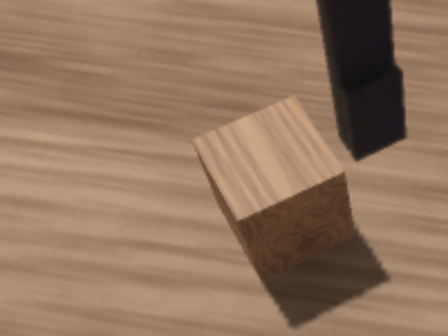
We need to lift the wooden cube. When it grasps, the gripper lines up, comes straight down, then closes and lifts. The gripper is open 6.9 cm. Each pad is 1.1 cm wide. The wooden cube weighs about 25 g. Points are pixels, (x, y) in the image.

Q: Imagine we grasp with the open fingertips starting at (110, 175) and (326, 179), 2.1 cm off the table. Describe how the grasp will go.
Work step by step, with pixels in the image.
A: Way in: a finger hits the wooden cube at (324, 142).
Answer: A finger hits the wooden cube on the way in.
